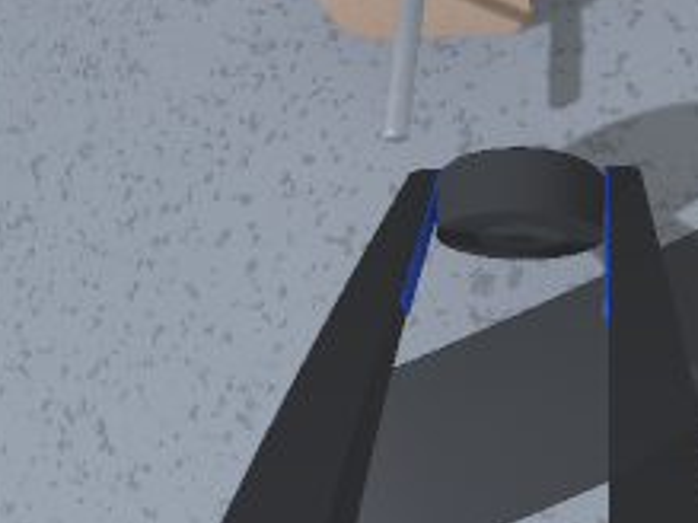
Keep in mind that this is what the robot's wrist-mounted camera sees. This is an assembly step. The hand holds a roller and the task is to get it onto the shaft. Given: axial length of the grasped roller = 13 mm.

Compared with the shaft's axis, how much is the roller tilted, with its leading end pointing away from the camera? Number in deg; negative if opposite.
2

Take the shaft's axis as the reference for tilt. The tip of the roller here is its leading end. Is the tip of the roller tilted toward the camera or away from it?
away

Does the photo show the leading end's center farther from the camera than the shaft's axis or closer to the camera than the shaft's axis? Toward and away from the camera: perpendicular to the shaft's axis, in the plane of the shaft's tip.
farther

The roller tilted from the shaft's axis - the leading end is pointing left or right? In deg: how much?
left, 1°

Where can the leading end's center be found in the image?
[521, 178]

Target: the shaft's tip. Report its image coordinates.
[395, 139]

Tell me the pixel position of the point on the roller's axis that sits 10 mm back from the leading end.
[520, 223]

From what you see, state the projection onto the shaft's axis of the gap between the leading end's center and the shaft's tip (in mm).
5.4 mm

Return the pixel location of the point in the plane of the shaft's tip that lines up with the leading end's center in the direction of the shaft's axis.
[522, 154]
